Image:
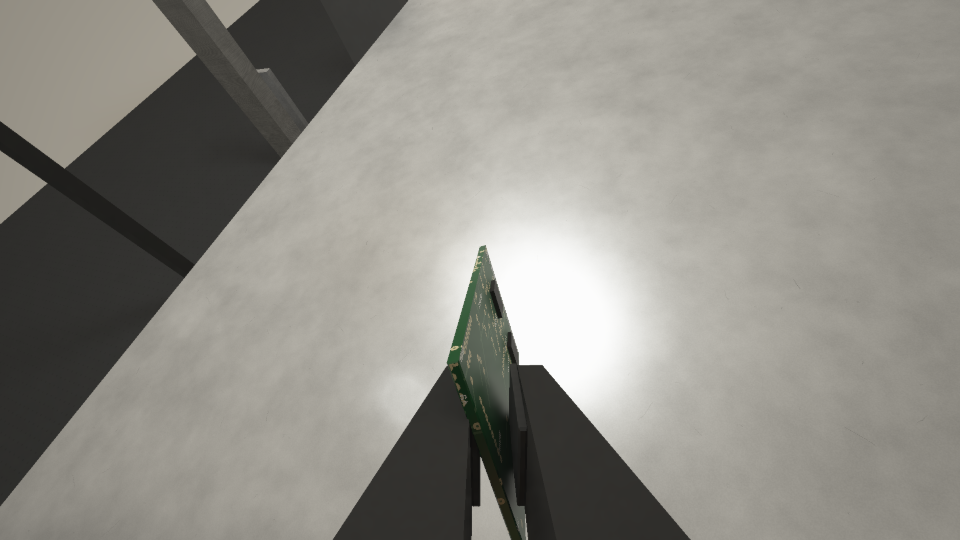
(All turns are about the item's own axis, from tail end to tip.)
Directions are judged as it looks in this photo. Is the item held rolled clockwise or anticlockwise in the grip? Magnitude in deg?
16° anticlockwise
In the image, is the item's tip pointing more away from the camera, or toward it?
away
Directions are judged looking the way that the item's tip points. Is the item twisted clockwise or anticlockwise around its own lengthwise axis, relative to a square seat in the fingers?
anticlockwise
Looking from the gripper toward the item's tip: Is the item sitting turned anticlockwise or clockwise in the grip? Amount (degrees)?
16° anticlockwise
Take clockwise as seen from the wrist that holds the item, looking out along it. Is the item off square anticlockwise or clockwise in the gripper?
anticlockwise
